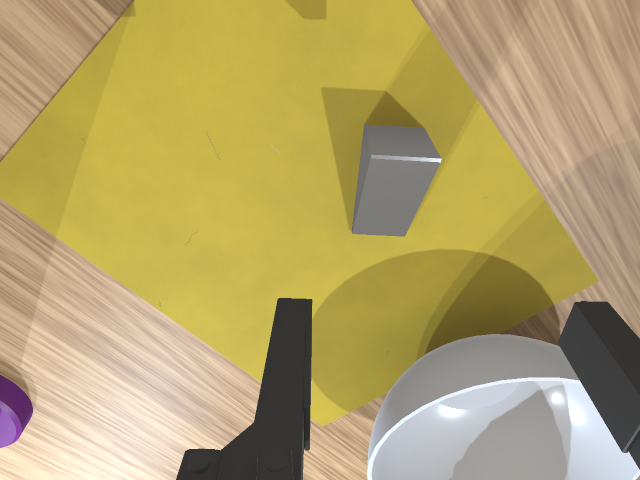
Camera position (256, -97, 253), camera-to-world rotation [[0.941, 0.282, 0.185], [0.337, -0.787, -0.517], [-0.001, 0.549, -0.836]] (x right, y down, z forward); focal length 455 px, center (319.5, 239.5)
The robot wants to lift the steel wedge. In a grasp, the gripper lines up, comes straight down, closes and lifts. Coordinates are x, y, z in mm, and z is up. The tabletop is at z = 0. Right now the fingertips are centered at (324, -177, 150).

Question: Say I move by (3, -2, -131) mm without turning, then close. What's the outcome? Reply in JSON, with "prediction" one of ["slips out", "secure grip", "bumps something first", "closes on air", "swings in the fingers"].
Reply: {"prediction": "secure grip"}
